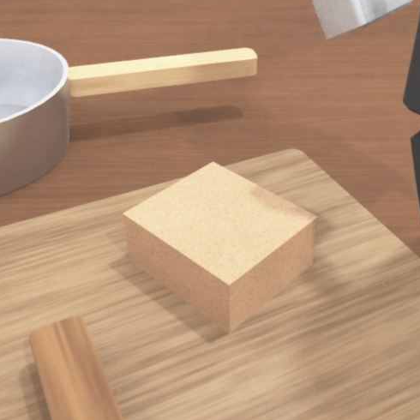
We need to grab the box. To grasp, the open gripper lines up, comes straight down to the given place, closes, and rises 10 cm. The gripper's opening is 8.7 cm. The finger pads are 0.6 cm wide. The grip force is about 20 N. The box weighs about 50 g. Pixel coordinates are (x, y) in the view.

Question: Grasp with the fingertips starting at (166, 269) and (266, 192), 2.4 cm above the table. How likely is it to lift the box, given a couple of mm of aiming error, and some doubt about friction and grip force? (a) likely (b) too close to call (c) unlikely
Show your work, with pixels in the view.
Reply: Way in: clear.
The fingers overlap it by 1.1 cm from their tips.
Width at the pads: 7.1 cm
Once gripped, the pads press on it head-on.
Weight: about 50 g
Center of mass: (220, 239), 0.2 cm horizontally from the middle of where it's gripped
The pads can hold that.
Answer: a
